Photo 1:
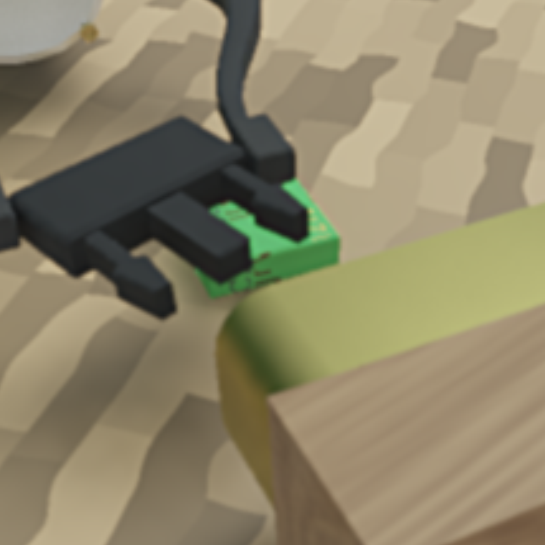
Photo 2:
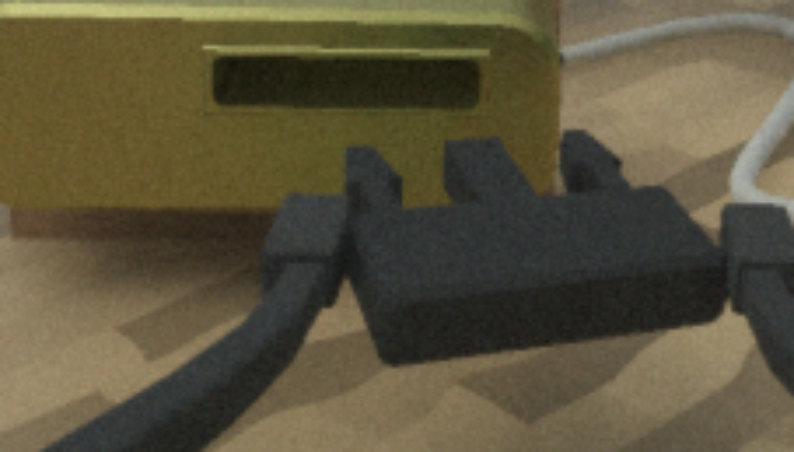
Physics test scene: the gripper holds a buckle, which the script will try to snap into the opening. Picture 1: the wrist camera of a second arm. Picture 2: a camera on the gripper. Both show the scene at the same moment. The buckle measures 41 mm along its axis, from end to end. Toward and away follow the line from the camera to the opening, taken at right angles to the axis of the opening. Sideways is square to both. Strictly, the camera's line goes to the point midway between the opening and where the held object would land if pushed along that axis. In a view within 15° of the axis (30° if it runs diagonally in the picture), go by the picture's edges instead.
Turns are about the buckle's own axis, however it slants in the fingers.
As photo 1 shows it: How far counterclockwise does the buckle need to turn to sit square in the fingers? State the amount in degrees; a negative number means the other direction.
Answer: -2.2
